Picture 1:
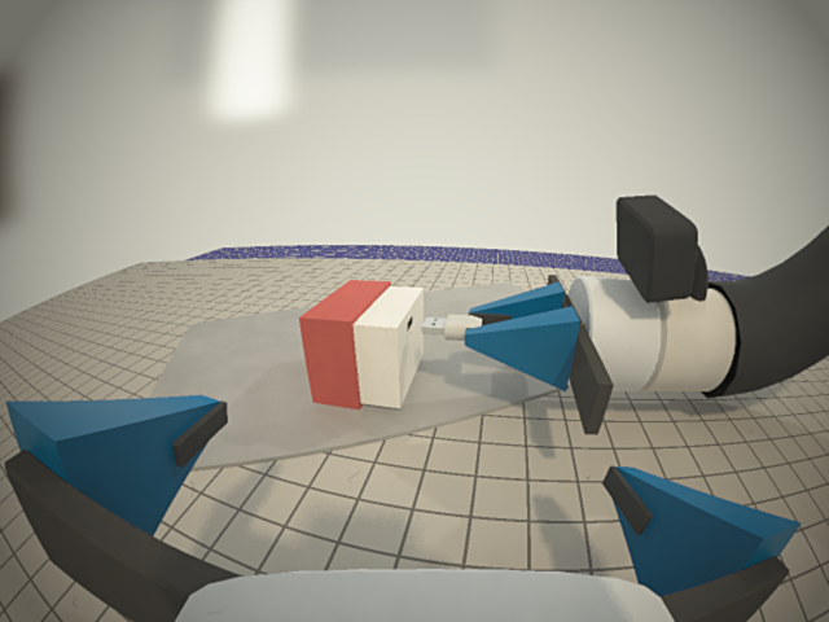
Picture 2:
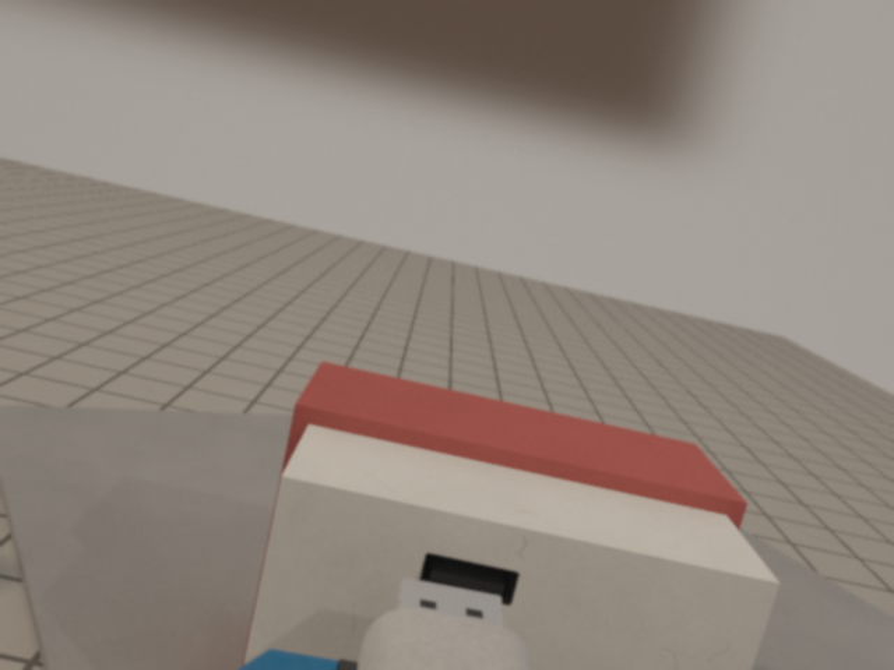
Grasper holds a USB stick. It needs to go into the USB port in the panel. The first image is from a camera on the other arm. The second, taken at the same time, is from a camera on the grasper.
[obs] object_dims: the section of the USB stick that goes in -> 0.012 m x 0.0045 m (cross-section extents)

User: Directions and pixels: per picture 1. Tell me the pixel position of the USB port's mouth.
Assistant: (409, 323)
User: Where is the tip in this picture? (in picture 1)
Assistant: (424, 325)
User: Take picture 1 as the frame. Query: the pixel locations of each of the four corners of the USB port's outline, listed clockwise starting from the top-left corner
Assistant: (412, 315), (412, 323), (407, 332), (407, 323)
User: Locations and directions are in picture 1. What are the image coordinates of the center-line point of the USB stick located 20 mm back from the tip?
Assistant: (461, 327)
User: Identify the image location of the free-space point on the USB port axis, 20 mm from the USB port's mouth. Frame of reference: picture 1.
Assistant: (446, 325)
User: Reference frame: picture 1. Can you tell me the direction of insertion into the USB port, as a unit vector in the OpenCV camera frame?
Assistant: [-0.98, -0.06, 0.17]
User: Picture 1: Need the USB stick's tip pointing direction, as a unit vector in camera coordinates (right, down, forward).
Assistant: [-0.98, -0.05, 0.20]
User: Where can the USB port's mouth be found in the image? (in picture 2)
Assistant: (468, 579)
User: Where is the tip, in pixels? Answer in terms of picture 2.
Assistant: (448, 603)
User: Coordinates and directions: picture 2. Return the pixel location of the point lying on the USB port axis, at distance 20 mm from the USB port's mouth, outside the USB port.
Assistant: (473, 667)
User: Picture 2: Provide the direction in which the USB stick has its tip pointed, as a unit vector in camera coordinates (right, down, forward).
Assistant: [0.02, -0.17, 0.99]
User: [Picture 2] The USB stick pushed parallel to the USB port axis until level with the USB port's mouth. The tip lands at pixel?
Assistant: (448, 570)
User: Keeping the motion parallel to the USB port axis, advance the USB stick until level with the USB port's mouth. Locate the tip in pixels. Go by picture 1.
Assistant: (408, 324)
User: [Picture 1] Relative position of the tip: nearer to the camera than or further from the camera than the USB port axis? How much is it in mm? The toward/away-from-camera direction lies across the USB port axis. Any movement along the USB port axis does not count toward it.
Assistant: nearer, 3 mm
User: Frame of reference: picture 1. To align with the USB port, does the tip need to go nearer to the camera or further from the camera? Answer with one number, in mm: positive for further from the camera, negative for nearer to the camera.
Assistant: 3
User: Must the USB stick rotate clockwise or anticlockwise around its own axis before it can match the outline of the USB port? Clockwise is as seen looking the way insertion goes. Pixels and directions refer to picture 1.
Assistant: clockwise
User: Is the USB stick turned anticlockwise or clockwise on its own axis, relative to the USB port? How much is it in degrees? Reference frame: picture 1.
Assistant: anticlockwise, 2 deg
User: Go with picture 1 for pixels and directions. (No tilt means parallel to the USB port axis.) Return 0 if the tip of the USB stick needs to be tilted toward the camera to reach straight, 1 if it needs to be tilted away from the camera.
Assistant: 0
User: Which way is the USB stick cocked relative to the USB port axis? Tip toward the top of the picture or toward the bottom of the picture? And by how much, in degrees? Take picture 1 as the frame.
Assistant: down, 1 deg
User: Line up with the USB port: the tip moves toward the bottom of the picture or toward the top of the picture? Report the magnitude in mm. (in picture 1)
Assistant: up, 1 mm
